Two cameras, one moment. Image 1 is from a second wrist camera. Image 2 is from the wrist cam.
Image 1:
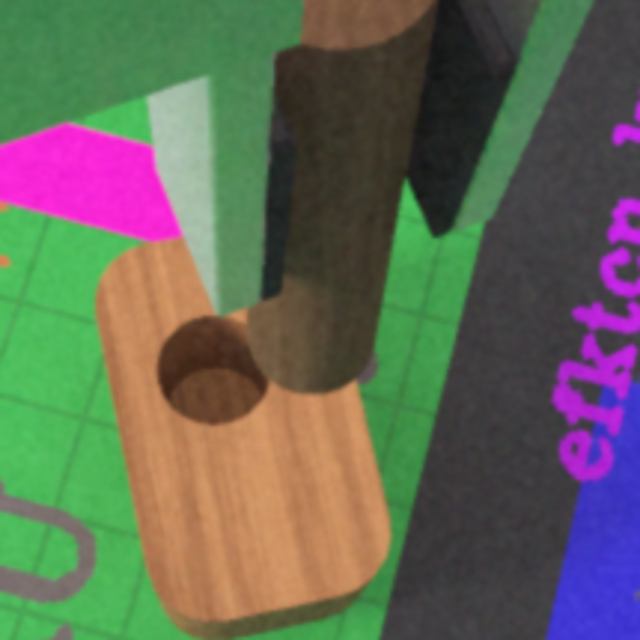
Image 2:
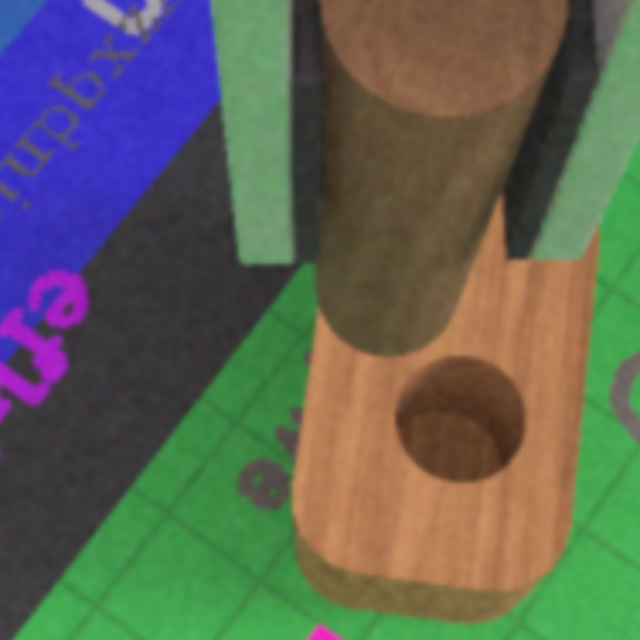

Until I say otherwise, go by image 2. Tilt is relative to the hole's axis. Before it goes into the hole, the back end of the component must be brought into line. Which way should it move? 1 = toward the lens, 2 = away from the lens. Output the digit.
2
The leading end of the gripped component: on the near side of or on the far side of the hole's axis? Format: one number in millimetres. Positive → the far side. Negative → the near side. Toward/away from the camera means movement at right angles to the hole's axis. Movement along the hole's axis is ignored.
3.8
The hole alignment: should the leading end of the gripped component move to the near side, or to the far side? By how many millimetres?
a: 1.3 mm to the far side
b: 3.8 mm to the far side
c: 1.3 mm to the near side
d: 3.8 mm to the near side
d
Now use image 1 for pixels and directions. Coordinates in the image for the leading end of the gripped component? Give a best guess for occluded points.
(312, 335)
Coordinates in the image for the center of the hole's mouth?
(214, 369)
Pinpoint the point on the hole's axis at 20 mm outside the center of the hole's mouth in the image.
(211, 310)
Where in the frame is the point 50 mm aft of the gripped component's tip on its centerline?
(333, 19)
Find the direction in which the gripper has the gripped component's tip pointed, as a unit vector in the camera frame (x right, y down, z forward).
[0.00, 0.32, 0.95]
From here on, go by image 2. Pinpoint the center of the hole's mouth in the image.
(460, 418)
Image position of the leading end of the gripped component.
(387, 286)
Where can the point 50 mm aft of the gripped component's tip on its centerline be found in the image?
(434, 45)
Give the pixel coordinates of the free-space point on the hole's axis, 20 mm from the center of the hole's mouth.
(483, 357)
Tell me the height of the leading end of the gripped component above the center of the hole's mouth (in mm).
20.9 mm
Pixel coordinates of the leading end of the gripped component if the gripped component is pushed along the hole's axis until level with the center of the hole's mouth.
(376, 359)
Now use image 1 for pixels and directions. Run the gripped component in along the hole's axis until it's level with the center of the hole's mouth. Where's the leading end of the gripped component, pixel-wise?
(301, 394)
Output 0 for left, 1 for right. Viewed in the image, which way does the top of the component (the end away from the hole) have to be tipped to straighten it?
1
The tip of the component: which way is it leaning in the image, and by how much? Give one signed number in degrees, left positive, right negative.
-2°
